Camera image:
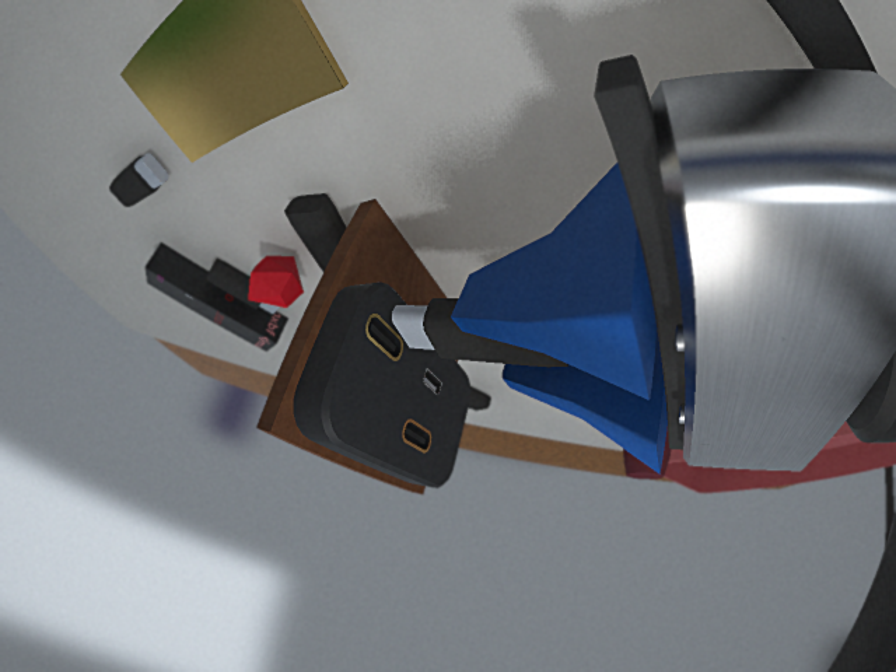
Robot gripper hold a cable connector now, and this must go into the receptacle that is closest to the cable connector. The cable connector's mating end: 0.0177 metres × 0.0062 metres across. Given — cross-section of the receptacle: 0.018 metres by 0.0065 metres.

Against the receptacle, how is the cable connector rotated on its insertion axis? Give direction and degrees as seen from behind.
Clockwise 4°
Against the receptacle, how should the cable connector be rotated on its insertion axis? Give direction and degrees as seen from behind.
Anticlockwise 4°
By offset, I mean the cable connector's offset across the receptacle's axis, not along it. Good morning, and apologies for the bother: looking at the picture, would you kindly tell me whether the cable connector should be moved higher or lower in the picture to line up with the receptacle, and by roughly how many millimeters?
Lower, by 3.2 mm
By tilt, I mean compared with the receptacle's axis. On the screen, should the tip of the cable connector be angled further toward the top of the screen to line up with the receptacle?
No
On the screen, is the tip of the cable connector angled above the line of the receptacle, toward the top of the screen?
Yes
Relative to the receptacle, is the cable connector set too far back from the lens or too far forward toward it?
Too far back from the lens, 3.3 mm.
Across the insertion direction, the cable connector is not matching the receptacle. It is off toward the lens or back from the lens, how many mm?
Back from the lens, 3.3 mm.
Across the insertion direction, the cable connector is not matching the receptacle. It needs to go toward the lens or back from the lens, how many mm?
Toward the lens, 3.3 mm.
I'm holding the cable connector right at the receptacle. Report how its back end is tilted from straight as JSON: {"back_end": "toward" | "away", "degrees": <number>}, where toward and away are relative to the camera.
{"back_end": "away", "degrees": 6}
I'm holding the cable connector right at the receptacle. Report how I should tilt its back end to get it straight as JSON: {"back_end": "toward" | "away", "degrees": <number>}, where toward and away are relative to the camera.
{"back_end": "toward", "degrees": 6}
